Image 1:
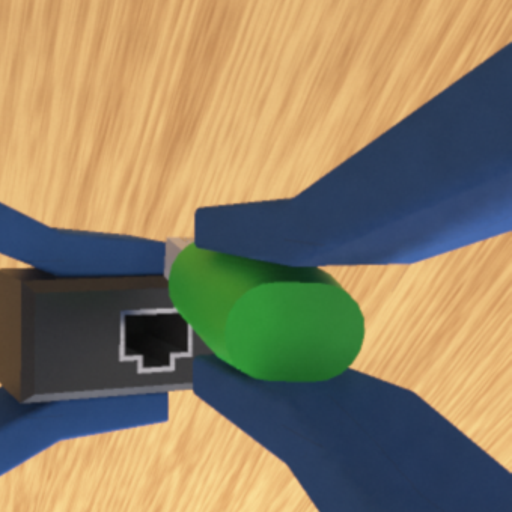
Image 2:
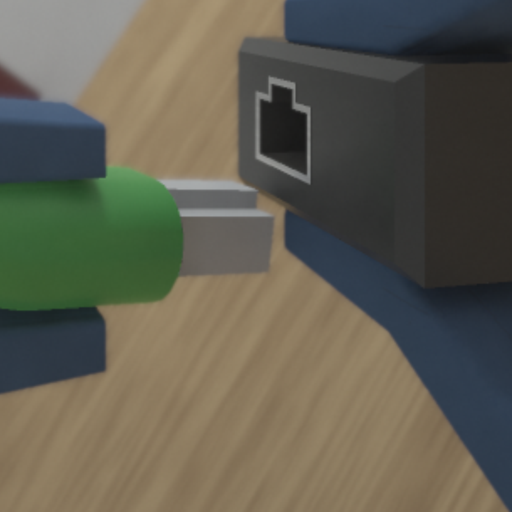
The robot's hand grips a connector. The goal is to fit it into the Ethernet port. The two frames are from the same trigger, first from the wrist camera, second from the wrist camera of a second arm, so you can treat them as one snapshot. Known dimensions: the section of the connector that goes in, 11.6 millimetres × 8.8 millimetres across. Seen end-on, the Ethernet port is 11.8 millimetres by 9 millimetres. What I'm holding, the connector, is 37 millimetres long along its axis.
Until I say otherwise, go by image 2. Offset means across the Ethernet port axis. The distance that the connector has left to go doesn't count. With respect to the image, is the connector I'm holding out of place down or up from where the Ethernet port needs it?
down
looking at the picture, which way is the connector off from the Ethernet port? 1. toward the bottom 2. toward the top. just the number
1
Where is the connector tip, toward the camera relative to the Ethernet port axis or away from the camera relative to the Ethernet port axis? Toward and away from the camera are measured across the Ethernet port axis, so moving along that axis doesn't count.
away
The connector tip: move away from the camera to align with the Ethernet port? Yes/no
no
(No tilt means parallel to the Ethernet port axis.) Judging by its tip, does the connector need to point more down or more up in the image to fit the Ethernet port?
up
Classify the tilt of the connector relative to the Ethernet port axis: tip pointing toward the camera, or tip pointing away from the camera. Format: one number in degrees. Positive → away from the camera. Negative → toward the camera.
17
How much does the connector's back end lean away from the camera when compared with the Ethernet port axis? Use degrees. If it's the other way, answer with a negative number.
-17
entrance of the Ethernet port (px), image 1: (156, 333)
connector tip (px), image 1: (199, 256)
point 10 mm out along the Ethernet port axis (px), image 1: (189, 347)
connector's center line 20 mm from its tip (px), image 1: (242, 290)
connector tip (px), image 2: (241, 230)
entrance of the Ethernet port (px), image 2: (282, 134)
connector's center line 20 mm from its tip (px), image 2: (101, 232)
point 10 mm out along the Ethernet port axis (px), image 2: (200, 137)
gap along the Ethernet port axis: 2.0 mm
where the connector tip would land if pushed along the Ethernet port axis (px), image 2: (256, 229)
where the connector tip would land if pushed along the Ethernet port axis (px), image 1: (193, 255)
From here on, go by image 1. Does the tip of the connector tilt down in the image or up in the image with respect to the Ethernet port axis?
up
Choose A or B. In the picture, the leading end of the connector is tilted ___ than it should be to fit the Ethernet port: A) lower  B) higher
B
